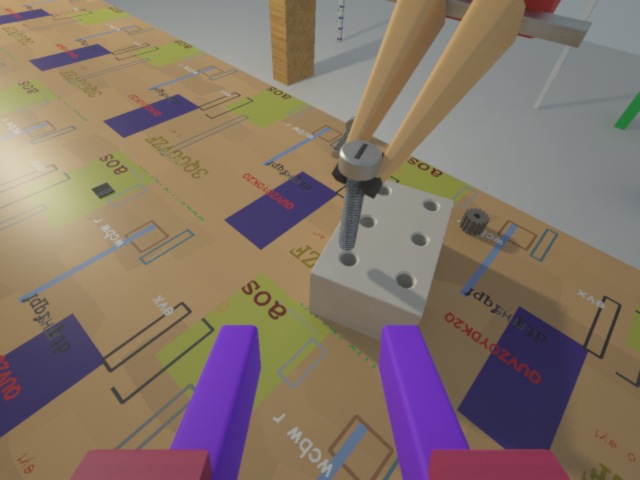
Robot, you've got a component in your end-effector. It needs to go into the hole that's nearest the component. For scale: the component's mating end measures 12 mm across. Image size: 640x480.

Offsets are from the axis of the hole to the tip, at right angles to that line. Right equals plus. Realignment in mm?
3.2 mm
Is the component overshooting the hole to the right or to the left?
left
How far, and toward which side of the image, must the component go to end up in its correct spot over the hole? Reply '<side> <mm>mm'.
right 3.2mm
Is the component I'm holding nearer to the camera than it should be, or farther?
It's farther than it should be.
